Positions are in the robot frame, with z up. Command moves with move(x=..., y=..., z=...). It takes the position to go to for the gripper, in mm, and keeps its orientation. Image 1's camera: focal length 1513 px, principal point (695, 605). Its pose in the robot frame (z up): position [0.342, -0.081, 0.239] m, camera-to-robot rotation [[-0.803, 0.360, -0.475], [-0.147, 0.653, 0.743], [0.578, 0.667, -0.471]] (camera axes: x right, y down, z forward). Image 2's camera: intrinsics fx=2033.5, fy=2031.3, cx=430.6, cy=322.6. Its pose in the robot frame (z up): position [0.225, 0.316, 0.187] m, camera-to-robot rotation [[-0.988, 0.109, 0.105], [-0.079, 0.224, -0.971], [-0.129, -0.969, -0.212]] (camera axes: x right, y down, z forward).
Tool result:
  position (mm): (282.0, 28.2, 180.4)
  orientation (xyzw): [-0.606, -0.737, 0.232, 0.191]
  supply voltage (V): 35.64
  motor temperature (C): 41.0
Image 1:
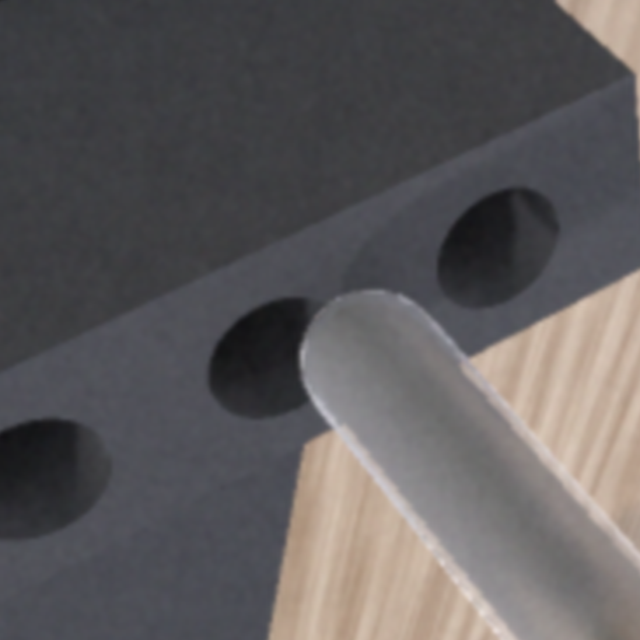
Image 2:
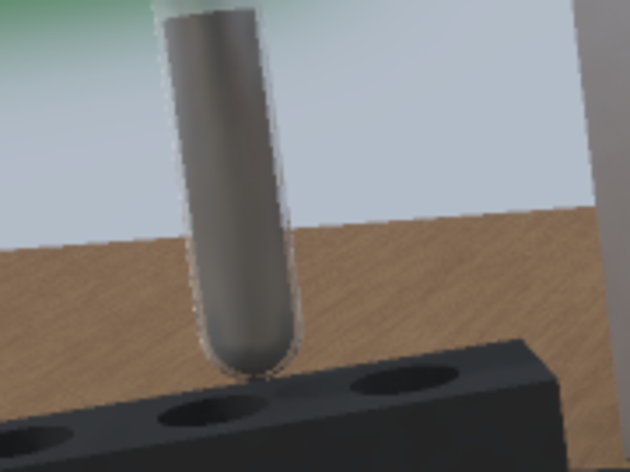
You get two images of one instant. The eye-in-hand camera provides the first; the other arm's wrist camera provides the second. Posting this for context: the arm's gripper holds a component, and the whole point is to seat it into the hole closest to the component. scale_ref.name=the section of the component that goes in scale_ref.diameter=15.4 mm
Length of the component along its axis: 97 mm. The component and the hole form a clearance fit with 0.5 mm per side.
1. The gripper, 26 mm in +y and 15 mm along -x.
move(x=267.0, y=54.2, z=180.4)
